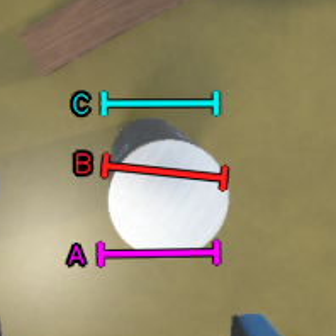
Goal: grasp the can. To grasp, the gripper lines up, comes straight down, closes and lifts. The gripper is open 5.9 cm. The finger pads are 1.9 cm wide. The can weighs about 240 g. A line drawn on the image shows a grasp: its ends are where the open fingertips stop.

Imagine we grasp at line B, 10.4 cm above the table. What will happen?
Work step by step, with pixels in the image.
Open fingertips: [105, 165] and [223, 178]
Way in: clear.
The fingers overlap it by 3.0 cm from their tips.
Width at the pads: 5.2 cm
Once gripped, the pads press on it head-on.
Weight: about 240 g
Center of mass: [157, 173], 0.7 cm horizontally from the middle of where it's gripped
The pads can hold that.
Answer: It's held firmly, and lifts cleanly.
